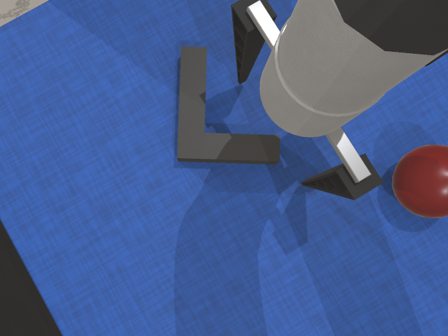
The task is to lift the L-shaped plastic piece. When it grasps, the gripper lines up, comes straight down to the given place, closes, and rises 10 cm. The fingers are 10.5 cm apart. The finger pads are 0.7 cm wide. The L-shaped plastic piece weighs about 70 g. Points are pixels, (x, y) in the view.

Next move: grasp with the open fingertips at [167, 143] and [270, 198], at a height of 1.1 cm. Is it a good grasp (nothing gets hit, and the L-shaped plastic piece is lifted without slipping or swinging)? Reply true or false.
false
